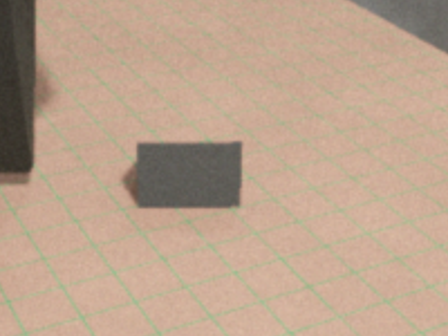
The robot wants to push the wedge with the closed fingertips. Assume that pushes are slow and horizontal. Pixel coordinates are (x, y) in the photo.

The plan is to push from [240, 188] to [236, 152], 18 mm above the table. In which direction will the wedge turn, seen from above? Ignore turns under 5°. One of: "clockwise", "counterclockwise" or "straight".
counterclockwise
